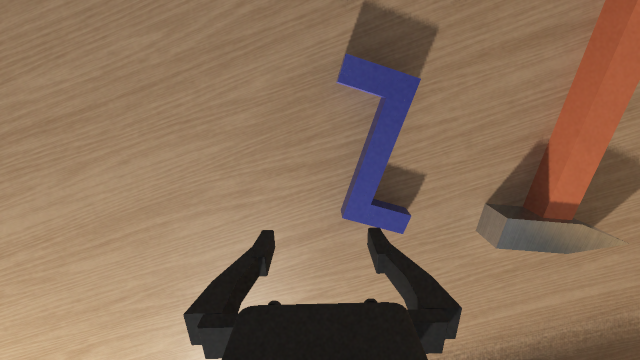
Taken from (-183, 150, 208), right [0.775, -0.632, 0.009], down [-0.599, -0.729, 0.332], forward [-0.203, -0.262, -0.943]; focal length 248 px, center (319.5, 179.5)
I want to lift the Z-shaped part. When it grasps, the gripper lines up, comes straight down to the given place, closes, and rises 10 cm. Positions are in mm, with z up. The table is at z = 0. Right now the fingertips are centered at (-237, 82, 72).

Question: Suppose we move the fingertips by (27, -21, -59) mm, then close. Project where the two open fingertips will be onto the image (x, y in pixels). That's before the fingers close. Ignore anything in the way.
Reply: (326, 199) and (394, 198)

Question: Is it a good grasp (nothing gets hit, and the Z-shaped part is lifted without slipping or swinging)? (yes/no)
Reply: yes
